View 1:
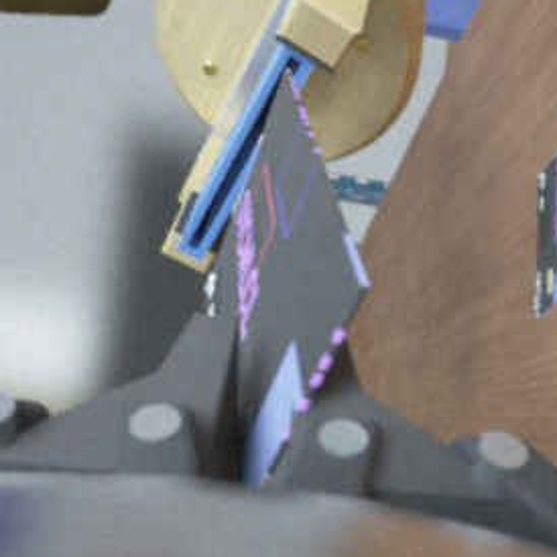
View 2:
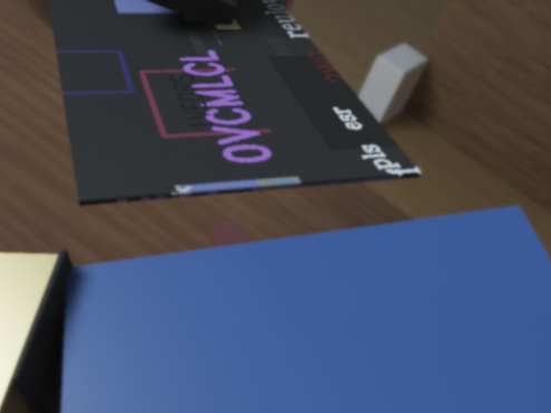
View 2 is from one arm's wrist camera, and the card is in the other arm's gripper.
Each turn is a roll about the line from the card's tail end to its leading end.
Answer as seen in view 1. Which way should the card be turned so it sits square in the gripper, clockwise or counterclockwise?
Counterclockwise

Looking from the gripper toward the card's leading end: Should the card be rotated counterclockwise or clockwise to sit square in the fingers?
Counterclockwise

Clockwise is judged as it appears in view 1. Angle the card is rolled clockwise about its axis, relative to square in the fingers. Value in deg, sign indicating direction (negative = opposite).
17
